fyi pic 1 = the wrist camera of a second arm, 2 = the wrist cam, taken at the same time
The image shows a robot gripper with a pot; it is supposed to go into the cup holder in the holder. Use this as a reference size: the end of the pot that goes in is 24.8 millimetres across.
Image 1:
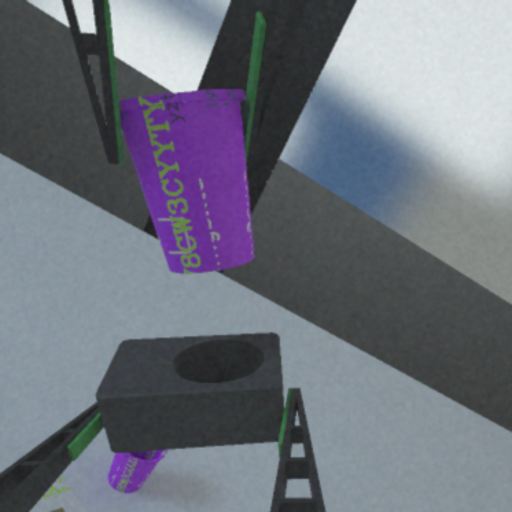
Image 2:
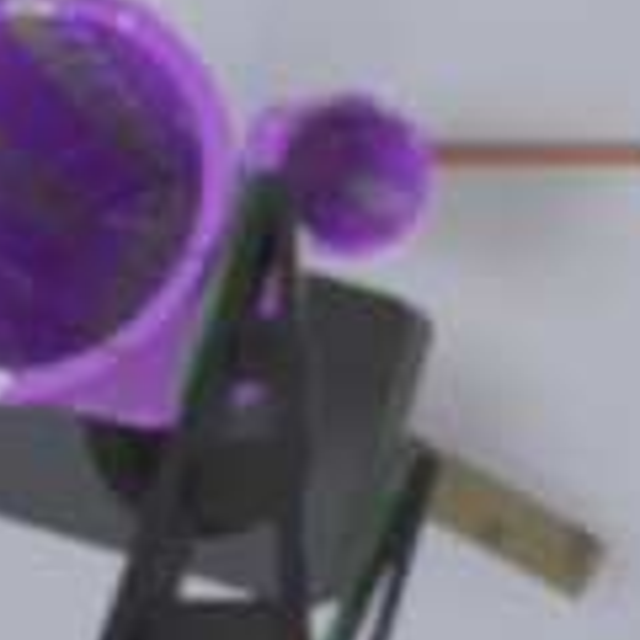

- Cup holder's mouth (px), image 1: (219, 359)
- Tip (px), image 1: (212, 262)
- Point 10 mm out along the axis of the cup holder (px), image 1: (215, 329)
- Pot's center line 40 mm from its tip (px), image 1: (179, 107)
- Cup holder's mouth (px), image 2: (206, 410)
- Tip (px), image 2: (177, 300)
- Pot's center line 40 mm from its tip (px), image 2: (23, 187)
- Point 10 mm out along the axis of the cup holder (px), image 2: (184, 407)
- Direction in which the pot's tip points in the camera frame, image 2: [0.13, 0.29, 0.95]
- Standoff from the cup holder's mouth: 26.9 mm
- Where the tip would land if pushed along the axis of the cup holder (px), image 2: (238, 322)
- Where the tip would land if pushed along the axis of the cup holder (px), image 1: (222, 344)

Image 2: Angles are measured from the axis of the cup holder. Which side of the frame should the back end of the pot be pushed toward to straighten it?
Right

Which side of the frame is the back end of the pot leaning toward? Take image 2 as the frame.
Left

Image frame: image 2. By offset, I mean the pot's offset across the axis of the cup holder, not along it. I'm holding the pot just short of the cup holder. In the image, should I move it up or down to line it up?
down

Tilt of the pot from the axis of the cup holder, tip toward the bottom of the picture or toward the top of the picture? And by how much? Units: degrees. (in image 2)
Down, 8°

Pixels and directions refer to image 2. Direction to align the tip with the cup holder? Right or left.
Left

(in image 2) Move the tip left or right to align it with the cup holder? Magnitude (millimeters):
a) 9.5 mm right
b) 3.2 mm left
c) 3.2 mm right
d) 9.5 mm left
b

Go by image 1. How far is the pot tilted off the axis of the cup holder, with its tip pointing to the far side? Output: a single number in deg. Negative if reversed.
-7

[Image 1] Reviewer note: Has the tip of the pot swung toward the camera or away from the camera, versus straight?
The tip has swung 7° toward the camera.
